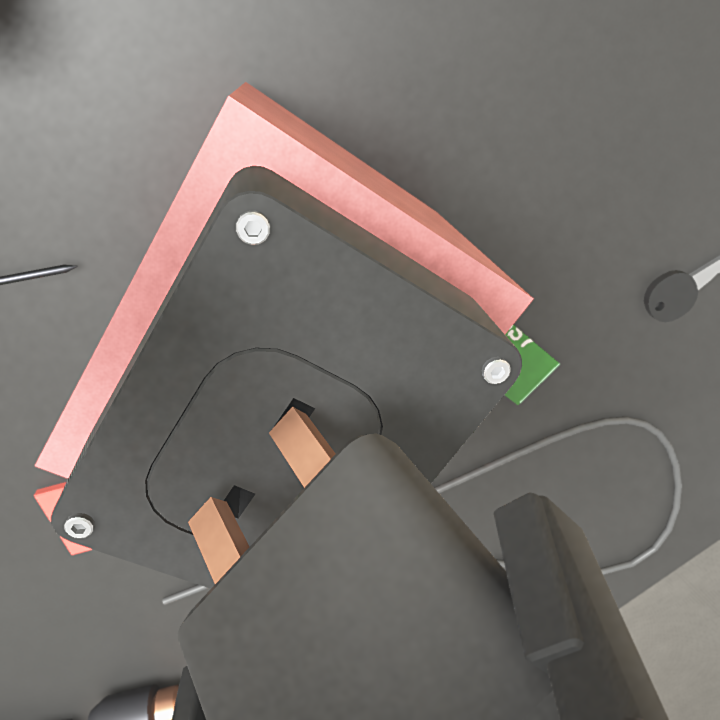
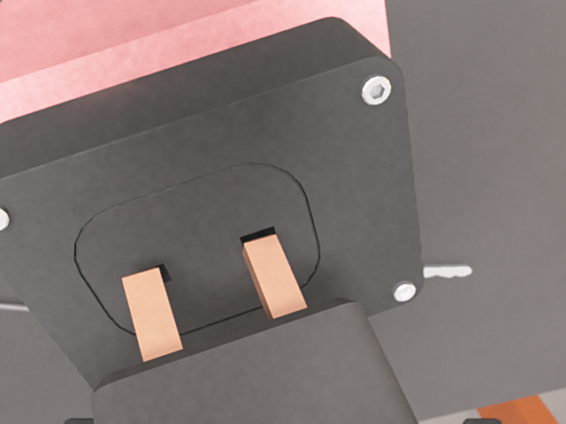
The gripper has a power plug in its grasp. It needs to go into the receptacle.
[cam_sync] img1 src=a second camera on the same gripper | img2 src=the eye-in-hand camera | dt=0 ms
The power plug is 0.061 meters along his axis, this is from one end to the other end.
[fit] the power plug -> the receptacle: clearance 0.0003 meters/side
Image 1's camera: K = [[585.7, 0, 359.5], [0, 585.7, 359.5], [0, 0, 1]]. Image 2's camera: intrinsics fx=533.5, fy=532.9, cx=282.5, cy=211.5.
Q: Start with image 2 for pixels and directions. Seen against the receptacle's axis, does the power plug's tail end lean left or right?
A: right

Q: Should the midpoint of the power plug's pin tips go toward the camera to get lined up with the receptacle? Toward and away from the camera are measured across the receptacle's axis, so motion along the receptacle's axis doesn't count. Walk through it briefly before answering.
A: Image 2: tip at (201, 258), receptacle at (205, 259)
Image 1: tip at (246, 466), receptacle at (264, 461)
Let g be the gap along the axis, d the offset away from image 2's camera, and s the offset to the right in image 2
s ≈ -0.7 mm
In image 2 it looks -0.3 mm out along the axis: 0.64 g + 0.77 d = -0.3
In image 1 it looks -3.2 mm across the axis (right is positive): 0.77 d + 0.64 s = -3.2
Solving: g = 3.8 mm, d = -3.6 mm
=> no

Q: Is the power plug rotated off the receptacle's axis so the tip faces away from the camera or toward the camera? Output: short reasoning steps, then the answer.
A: If it were straight, the power plug would be seen about 40° from end-on
It's seen about 64° from end-on
Its tail end leans 64 - 40 = 24° away from the camera, so its tip points toward the camera
=> toward

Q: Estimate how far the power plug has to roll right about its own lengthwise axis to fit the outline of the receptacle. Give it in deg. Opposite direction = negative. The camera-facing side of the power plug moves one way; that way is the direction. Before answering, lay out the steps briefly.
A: Across its tip, its midline runs from (122, 280) to (273, 237)
Matched to the receptacle, that would run from (127, 287) to (273, 229)
So it's rolled about 13° right
=> -13
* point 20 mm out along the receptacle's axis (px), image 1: (263, 537)
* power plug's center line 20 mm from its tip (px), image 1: (295, 551)
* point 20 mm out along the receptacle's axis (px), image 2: (219, 336)
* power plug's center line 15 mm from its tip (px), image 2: (227, 333)
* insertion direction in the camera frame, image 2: [-0.23, -0.56, 0.80]
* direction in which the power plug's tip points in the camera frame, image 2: [-0.36, -0.81, 0.46]
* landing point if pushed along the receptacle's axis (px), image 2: (199, 245)
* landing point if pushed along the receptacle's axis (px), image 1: (247, 453)
